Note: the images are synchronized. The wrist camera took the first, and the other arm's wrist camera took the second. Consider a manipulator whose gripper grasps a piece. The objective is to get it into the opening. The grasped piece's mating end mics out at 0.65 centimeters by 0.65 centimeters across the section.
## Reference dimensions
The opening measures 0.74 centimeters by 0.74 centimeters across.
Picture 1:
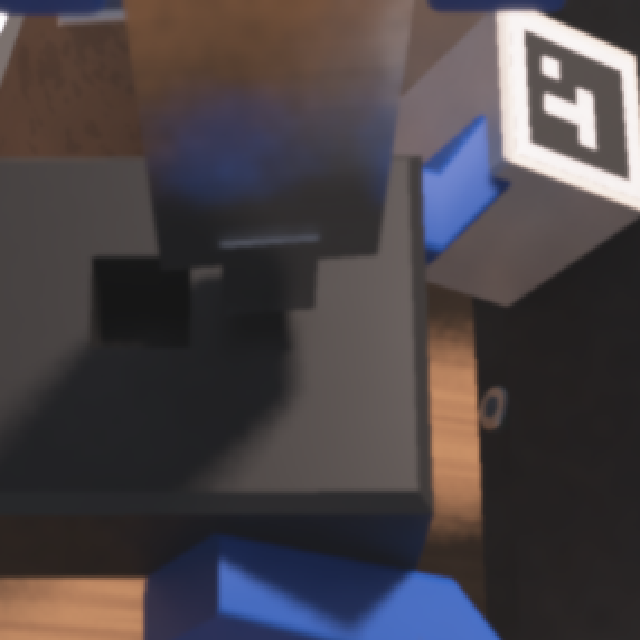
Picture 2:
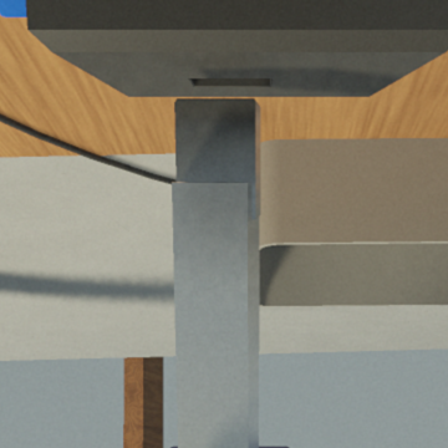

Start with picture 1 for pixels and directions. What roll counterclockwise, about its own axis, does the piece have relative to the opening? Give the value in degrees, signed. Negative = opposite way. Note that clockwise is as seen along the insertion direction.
4
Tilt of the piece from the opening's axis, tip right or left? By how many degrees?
0 degrees
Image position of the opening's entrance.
(139, 301)
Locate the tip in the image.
(266, 274)
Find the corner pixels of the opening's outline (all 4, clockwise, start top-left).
(91, 257), (190, 256), (189, 346), (88, 346)
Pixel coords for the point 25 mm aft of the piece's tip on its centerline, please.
(265, 38)
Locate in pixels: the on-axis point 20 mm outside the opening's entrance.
(110, 134)
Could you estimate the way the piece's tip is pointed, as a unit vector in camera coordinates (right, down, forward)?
[0.01, 0.25, 0.97]
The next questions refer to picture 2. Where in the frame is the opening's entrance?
(231, 83)
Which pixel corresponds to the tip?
(219, 101)
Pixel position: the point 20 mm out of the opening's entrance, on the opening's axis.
(232, 295)
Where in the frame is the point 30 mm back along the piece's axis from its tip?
(222, 443)
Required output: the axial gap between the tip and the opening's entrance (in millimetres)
2 mm
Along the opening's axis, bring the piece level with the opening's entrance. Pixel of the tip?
(219, 71)
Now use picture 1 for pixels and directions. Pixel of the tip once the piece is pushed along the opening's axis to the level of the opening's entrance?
(266, 290)
